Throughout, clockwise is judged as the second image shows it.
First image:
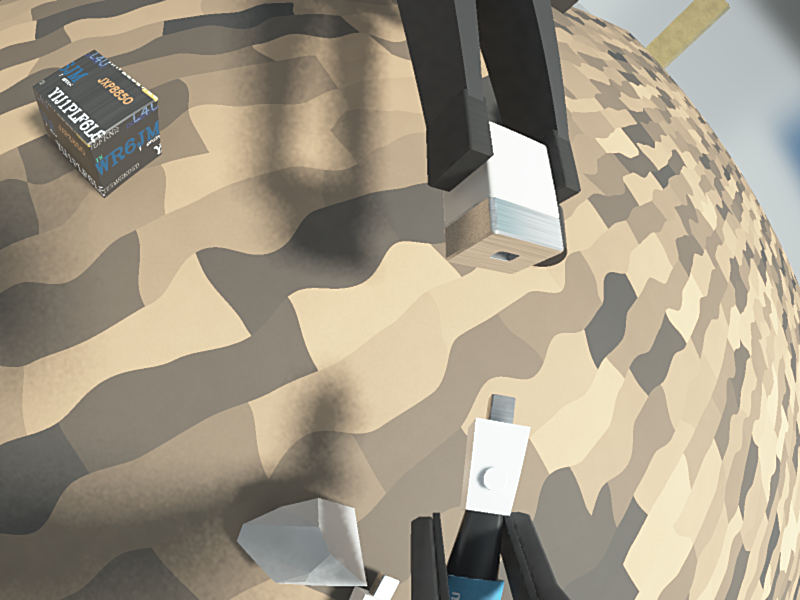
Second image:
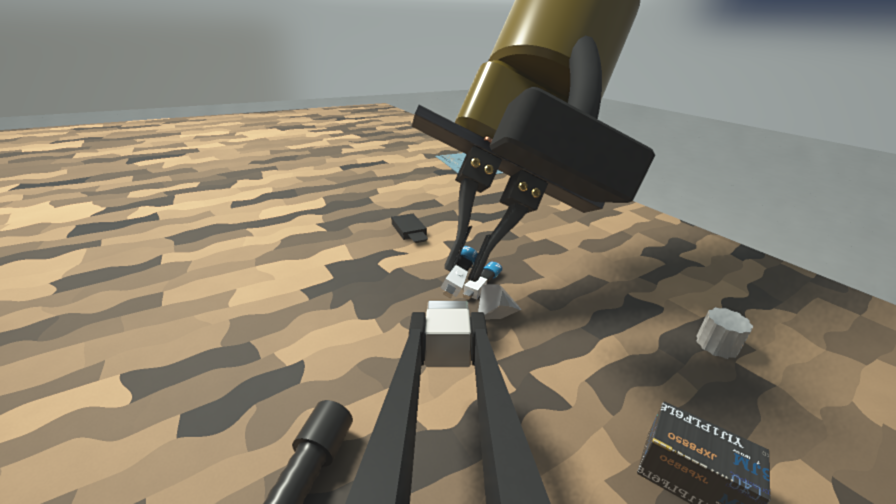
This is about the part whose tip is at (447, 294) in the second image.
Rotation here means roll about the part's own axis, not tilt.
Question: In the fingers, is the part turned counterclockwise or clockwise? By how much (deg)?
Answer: 1.7° counterclockwise
